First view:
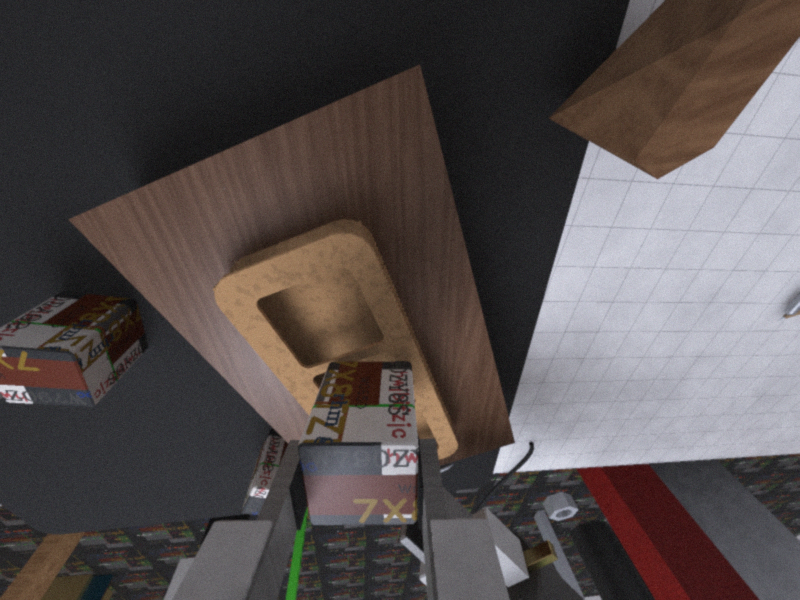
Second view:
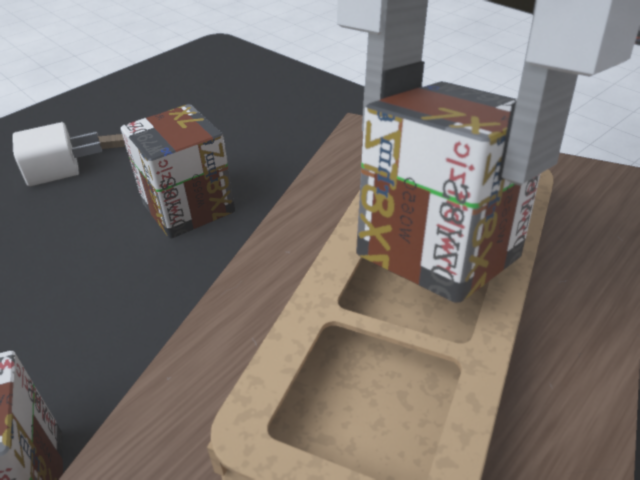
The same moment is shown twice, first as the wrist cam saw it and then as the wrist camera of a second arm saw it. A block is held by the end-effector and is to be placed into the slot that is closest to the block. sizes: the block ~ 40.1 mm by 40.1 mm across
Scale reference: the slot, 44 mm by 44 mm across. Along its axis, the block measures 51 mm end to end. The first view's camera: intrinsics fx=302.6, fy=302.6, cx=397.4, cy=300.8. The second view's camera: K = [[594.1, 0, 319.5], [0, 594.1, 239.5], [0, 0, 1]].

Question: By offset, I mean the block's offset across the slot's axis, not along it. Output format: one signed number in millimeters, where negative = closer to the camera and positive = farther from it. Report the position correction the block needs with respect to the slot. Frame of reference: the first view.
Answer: 6.2
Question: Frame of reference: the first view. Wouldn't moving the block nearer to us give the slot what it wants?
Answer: No
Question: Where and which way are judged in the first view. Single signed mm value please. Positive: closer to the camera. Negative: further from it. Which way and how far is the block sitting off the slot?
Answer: 6.2
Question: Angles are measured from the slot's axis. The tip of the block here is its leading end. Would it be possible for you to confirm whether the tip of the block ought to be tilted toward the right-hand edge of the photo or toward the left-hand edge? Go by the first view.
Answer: It ought to be tilted toward the left-hand edge.
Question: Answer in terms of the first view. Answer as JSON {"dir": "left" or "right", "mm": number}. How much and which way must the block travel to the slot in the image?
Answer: {"dir": "left", "mm": 2.5}
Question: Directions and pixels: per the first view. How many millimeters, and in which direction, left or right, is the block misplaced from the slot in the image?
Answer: 2.5 mm, right
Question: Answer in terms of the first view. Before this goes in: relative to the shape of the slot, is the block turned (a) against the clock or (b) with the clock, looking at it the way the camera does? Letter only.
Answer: b
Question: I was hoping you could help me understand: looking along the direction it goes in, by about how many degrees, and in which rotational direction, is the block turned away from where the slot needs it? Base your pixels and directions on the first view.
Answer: 20° clockwise
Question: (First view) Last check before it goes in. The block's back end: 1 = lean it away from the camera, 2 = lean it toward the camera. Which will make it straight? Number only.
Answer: 1
